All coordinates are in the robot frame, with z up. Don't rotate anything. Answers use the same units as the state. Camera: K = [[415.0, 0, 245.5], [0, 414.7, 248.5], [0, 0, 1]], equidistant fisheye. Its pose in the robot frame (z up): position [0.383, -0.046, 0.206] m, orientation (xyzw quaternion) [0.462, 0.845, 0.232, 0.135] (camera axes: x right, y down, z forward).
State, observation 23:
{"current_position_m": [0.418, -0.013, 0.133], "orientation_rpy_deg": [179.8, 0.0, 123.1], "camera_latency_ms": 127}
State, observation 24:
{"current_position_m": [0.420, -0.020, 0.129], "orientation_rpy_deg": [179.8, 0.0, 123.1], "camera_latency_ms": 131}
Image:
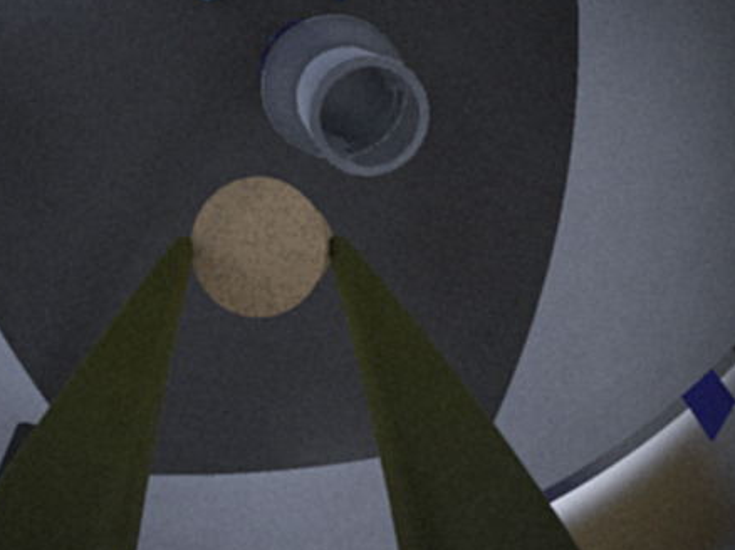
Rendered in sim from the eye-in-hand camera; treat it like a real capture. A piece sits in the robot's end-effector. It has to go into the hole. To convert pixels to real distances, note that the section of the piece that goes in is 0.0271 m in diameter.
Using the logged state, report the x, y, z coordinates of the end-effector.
[0.420, -0.020, 0.129]

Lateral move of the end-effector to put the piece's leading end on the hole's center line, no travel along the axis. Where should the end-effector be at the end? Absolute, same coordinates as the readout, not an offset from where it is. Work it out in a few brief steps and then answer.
Now at [0.420, -0.020, 0.129]
Move by [-0.040, 0.000, 0.000]
x: 0.420 - 0.040 = 0.380
y: -0.020 + 0.000 = -0.020
z: 0.129 + 0.000 = 0.129
Answer: [0.380, -0.020, 0.129]

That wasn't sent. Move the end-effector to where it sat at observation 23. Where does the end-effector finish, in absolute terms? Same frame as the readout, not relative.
[0.418, -0.013, 0.133]

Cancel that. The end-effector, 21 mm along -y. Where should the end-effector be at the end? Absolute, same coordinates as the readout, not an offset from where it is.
[0.420, -0.041, 0.129]
